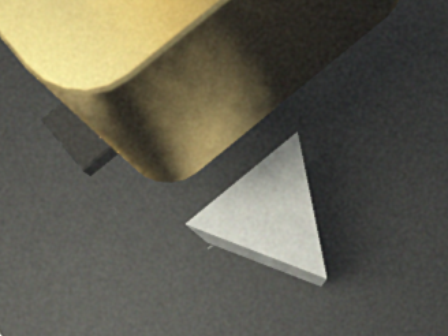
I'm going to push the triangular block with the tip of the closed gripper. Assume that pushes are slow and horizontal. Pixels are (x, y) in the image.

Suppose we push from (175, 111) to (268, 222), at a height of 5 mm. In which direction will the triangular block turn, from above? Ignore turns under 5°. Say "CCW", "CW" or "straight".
straight
